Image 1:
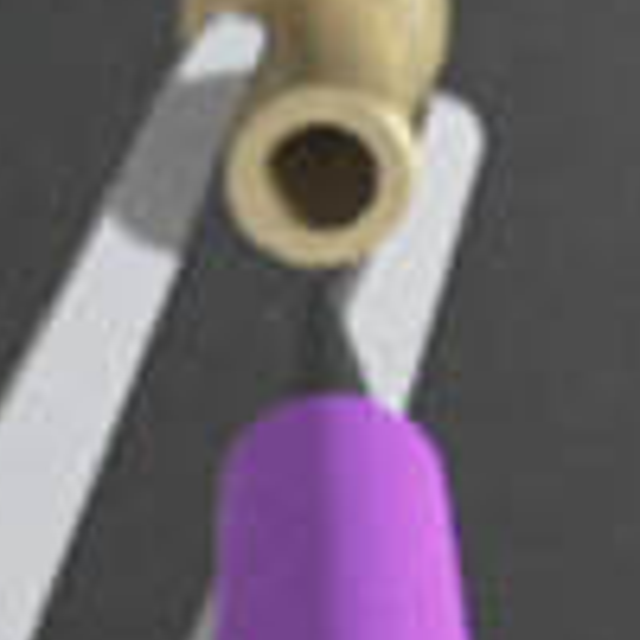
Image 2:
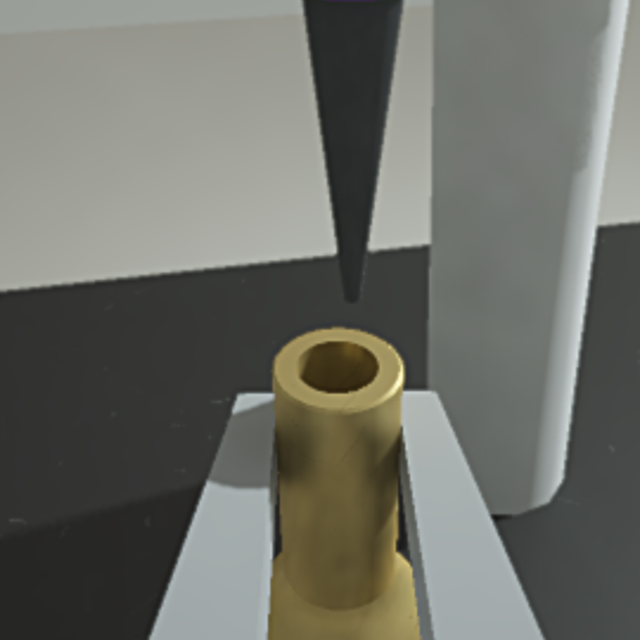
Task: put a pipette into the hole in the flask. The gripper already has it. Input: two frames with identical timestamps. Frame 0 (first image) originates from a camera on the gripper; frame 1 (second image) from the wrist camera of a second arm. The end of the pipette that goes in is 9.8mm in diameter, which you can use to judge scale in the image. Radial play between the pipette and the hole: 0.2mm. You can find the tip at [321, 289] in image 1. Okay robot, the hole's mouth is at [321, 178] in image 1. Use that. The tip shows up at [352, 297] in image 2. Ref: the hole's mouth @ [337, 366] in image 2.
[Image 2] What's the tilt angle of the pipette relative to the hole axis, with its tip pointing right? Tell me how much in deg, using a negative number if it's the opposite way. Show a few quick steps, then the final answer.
Tip at [352, 297]
30 mm back along its center line: [352, 34]
If it were straight, that would be at [352, 34]
The difference has a component of 0.0 px right
At about 10.68 px/mm, that's 0.0 / 10.68 = 0.0 mm
Its tail end leans asin(0.0 / 30) = 0° that way
Answer: 0
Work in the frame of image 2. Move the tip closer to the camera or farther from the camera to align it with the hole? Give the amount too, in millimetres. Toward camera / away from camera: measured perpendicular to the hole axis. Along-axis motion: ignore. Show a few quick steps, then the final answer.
Image 2: tip at [352, 297], hole at [337, 366]
Image 1: tip at [321, 289], hole at [321, 178]
Let g be the gap along the axis, d the offset away from image 2's camera, and s the offset to the right in image 2
s ≈ 1.8 mm
In image 2 it looks 7.5 mm out along the axis: 0.77 g + 0.63 d - 0.01 s = 7.5
In image 1 it looks 8.9 mm out along the axis: 0.34 g - 0.85 d + 0.42 s = 8.9
Solving: g = 13.3 mm, d = -4.3 mm
Answer: farther, 4.3 mm
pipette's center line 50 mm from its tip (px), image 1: [335, 601]
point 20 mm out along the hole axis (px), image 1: [325, 265]
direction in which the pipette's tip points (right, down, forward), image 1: [0.00, -0.39, 0.92]
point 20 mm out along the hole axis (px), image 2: [336, 226]
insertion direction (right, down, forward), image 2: [0.02, 0.86, 0.51]
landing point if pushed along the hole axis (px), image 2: [351, 389]
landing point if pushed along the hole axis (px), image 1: [319, 230]
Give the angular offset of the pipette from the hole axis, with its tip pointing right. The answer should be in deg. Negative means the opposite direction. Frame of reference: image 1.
0
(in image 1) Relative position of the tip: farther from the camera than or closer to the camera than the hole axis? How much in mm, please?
farther, 4.7 mm
